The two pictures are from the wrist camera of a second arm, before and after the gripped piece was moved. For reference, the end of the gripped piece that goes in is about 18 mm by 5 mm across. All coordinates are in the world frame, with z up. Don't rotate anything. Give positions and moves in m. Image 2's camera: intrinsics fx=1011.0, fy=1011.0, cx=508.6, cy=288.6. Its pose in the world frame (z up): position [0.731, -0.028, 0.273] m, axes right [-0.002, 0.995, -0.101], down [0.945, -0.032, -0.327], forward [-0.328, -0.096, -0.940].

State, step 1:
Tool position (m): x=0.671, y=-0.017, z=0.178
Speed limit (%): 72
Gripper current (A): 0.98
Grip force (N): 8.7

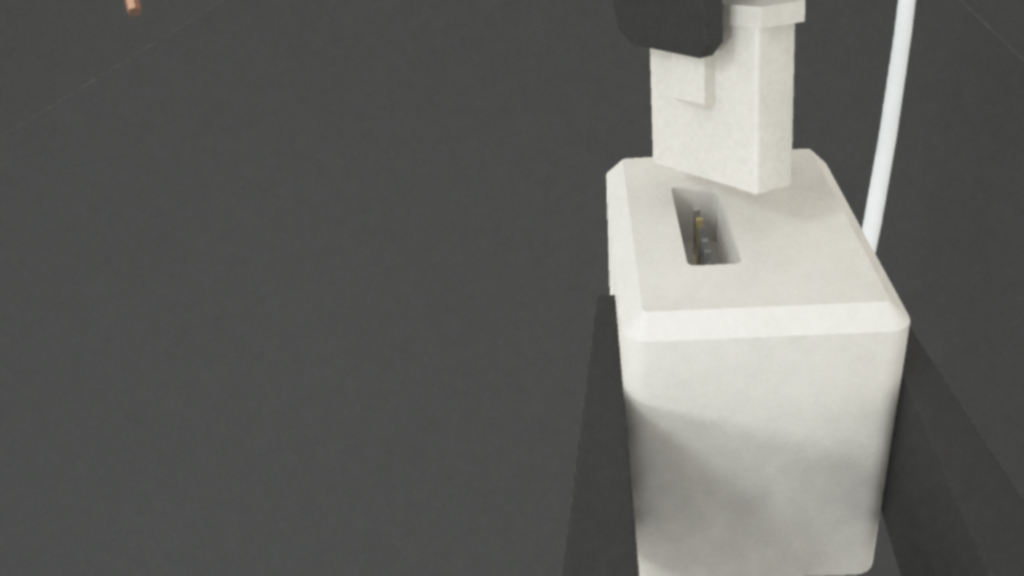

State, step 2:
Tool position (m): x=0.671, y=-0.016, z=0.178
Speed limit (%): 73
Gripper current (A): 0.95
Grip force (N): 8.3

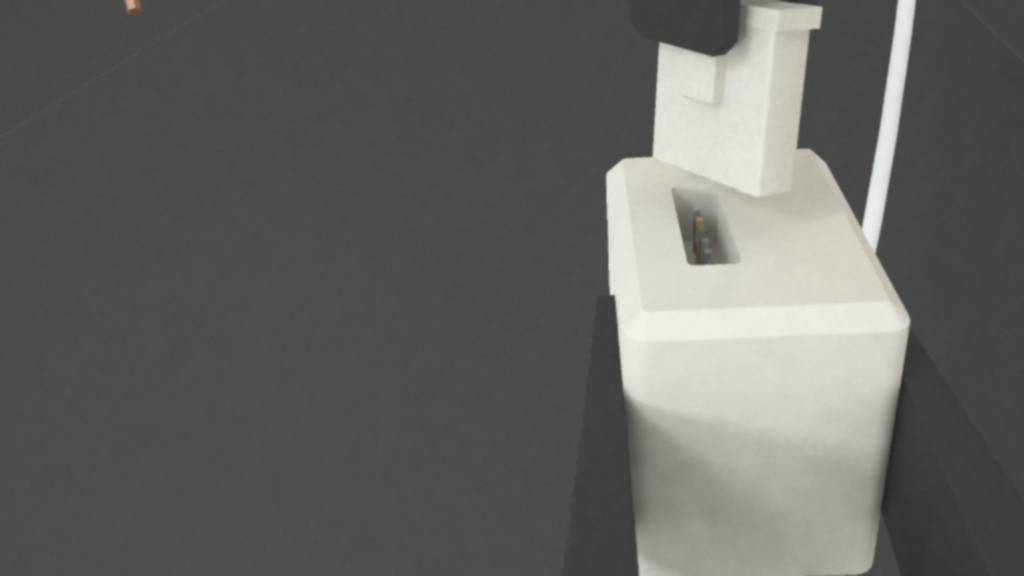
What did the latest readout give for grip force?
8.3 N
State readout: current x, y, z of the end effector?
x=0.671, y=-0.016, z=0.178
